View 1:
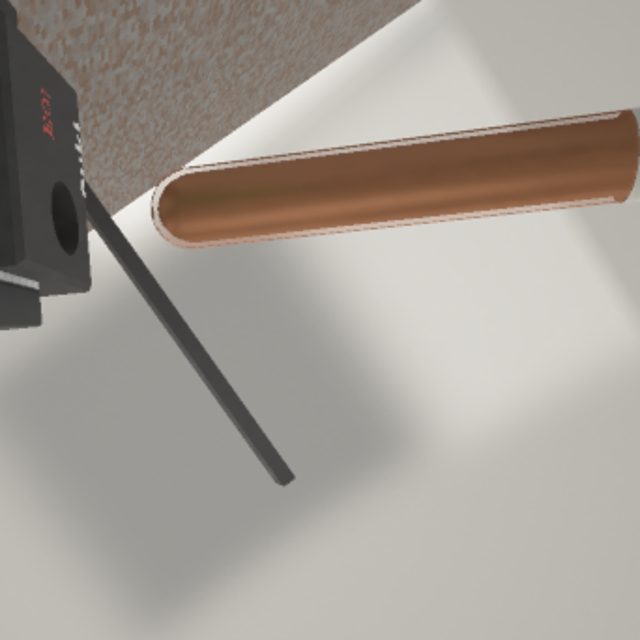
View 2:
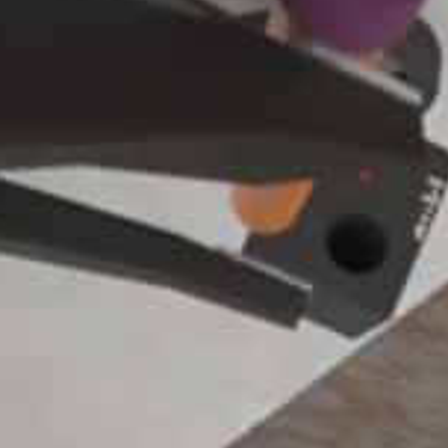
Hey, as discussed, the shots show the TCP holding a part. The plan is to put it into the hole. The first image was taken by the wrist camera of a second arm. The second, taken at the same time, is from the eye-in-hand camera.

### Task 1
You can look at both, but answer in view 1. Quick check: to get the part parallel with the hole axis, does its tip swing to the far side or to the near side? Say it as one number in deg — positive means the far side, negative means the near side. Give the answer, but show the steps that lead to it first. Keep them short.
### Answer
Tip at x=152, y=213
30 mm back along its center line: x=428, y=180
If it were straight, that would be at x=428, y=180
The difference has a component of 0.0 px to the far side
At about 1.13 px/mm, that's 0.0 / 1.13 = 0.0 mm
Its tail end leans asin(0.0 / 30) = 0° that way
So: 0
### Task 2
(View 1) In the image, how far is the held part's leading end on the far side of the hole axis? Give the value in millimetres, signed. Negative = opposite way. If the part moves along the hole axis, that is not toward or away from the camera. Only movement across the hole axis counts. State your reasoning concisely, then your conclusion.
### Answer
View 1: tip at x=152, y=213, hole at x=65, y=218
View 2: tip at x=262, y=206, hole at x=356, y=243
Let g be the gap along the axis, d the offset away from view 1's camera, and s the offset downward in view 1
s ≈ 0.6 mm
In view 1 it looks 9.7 mm out along the axis: 0.94 g + 0.34 d = 9.7
In view 2 it looks -12.5 mm across the axis (right is positive): 0.84 d + 0.54 s = -12.5
Solving: g = 15.8 mm, d = -15.3 mm
So: -15.3
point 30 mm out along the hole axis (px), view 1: x=286, y=192
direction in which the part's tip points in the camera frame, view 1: [-0.98, 0.05, 0.19]
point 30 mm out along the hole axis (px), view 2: x=388, y=209
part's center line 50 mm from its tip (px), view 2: x=295, y=116
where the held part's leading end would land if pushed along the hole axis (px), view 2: x=255, y=225
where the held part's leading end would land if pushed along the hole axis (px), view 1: x=21, y=228
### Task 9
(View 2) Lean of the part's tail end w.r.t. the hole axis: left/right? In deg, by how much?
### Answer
0°
